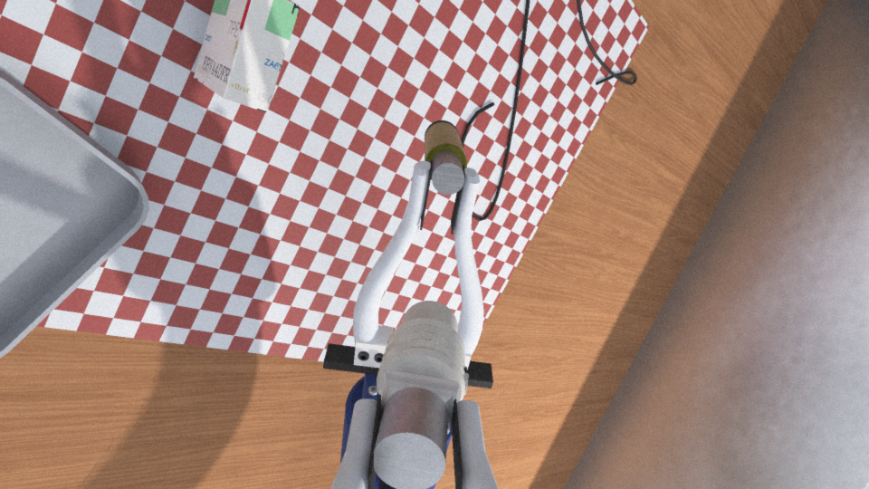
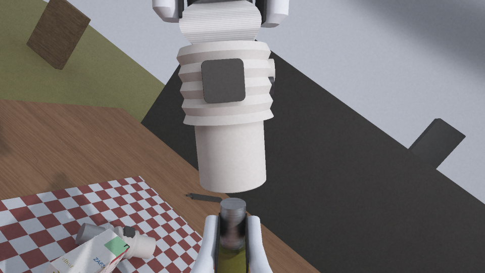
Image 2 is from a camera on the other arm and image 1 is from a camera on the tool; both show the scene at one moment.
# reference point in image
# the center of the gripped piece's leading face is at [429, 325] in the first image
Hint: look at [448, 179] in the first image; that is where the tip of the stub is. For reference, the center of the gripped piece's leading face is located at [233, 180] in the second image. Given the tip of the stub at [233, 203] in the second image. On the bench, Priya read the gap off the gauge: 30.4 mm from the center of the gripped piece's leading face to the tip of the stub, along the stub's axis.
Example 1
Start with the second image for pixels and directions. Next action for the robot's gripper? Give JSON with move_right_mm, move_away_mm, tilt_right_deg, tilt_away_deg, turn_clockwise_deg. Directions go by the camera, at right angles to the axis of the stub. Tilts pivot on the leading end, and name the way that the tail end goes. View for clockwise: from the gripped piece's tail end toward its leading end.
{"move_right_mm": 0.1, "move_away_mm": 45.6, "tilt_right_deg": 5, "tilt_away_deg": -3, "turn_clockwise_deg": 0}
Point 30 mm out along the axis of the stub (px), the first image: [452, 204]
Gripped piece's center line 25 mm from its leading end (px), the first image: [423, 364]
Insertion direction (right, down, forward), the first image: [-0.01, -0.40, 0.92]
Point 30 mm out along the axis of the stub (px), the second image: [234, 143]
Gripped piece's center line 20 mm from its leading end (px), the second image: [228, 114]
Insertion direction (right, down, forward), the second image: [-0.03, 0.97, 0.23]
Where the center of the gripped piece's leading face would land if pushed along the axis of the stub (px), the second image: [231, 268]
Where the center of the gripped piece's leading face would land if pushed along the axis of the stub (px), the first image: [429, 285]

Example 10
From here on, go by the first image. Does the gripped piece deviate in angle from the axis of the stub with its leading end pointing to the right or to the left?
Right

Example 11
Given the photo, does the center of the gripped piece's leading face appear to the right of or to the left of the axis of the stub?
Left

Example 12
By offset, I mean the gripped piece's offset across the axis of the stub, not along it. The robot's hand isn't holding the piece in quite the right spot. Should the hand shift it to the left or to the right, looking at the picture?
It should shift it to the right.
